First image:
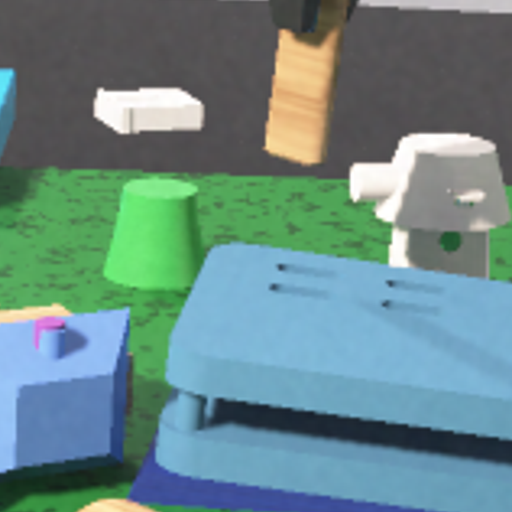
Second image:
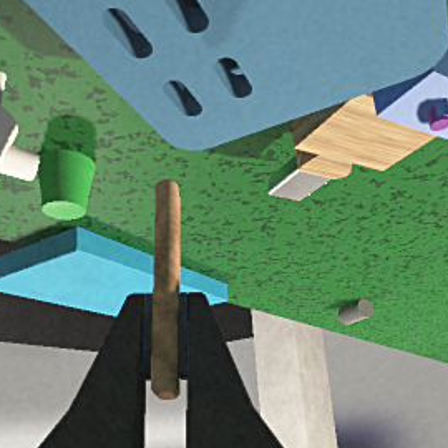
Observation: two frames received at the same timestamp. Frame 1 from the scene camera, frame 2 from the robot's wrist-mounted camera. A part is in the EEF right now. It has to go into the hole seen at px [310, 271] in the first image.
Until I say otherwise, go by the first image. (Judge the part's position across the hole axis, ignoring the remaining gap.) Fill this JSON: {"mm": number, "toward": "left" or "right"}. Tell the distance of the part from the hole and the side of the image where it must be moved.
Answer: {"mm": 6.0, "toward": "right"}
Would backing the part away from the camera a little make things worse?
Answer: Yes
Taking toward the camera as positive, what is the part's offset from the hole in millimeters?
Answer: -8.5 mm
